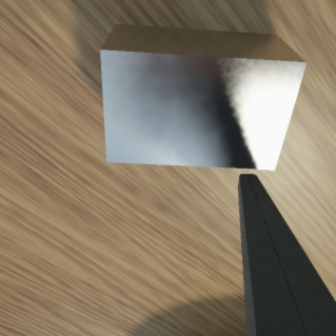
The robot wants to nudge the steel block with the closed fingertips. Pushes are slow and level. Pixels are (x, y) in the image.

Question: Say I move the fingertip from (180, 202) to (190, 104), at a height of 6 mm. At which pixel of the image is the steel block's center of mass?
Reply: (194, 96)

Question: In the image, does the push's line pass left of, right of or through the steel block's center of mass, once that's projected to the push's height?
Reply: Through it

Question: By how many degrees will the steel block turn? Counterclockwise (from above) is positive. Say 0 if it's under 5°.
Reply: 0
